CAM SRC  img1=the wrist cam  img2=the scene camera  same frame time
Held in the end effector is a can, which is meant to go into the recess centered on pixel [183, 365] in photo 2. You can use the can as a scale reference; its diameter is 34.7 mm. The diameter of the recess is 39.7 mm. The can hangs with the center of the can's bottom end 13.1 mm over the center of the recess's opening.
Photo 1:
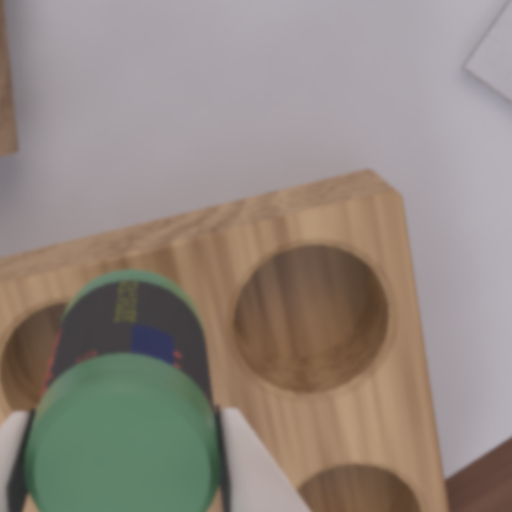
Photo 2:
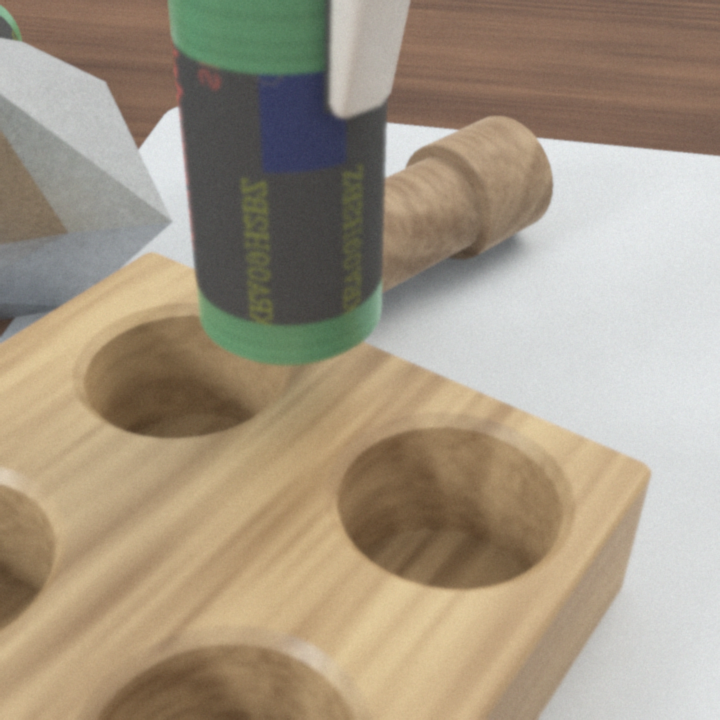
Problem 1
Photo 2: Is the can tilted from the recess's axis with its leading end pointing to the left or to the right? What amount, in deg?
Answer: 0.8 degrees right
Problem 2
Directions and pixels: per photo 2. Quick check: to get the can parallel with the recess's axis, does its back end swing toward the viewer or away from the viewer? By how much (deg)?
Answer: 0.6 degrees away
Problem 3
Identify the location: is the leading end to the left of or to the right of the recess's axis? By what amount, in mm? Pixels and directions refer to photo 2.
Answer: 21 mm right
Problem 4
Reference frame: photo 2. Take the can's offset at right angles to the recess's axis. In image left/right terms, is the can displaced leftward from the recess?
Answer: No
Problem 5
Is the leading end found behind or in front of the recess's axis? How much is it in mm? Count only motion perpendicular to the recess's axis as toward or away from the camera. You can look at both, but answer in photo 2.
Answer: 3 mm in front
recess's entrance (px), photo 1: (75, 378)
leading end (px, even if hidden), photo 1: (132, 337)
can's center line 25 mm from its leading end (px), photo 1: (129, 376)
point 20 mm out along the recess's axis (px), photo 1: (69, 408)
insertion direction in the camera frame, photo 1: [-0.01, -0.39, 0.92]
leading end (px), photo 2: (290, 316)
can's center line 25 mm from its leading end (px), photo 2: (286, 203)
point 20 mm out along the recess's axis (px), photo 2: (175, 282)
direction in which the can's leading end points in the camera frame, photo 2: [-0.01, 0.78, 0.62]
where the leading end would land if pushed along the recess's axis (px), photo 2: (291, 369)
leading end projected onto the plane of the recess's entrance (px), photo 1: (133, 320)
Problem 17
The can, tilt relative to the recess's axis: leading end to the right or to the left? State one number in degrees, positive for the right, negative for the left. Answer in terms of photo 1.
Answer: -0.2
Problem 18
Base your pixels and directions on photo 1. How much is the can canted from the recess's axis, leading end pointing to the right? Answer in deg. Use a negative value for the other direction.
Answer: -0.2
